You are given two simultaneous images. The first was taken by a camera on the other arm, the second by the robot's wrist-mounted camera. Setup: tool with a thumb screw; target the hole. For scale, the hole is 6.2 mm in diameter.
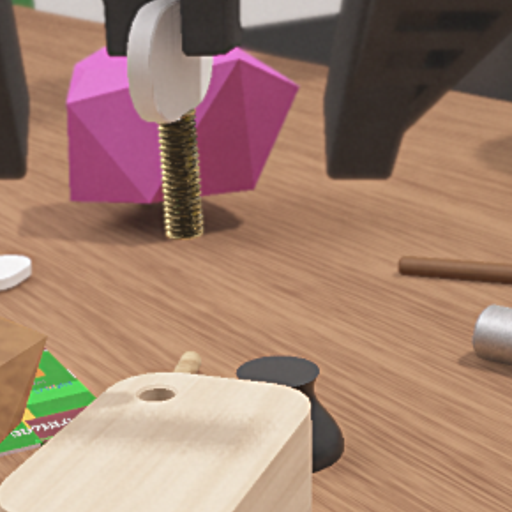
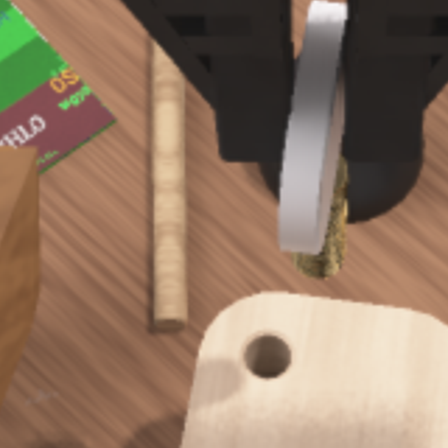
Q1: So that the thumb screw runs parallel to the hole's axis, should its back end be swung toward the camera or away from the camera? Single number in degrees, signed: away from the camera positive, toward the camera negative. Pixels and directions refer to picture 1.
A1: 2.3

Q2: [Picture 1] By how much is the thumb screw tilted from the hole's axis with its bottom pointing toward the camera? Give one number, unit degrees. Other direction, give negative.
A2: -2.3

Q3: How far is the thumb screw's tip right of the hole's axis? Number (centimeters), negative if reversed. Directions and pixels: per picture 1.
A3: 0.62

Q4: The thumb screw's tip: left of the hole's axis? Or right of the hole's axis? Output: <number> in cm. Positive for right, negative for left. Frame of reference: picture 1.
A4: 0.62

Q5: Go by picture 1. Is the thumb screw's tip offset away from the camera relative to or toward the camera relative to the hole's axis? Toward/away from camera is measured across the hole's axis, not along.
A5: toward

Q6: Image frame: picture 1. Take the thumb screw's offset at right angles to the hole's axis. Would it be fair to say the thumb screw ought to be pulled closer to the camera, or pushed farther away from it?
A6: pushed

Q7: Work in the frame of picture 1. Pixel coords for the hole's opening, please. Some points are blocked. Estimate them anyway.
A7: (156, 392)

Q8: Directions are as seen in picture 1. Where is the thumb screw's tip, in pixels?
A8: (184, 234)

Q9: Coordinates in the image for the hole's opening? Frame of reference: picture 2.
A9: (267, 355)

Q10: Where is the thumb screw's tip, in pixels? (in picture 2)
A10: (318, 255)

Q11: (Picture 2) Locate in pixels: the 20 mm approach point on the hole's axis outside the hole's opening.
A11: (261, 284)

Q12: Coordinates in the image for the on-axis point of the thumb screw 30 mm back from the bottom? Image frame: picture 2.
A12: (317, 109)

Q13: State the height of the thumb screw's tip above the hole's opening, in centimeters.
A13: 2.77 cm

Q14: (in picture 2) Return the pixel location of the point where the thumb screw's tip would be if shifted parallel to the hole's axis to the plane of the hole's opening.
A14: (318, 357)

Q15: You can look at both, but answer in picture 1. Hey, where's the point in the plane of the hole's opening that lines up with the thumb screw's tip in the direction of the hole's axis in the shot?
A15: (193, 395)
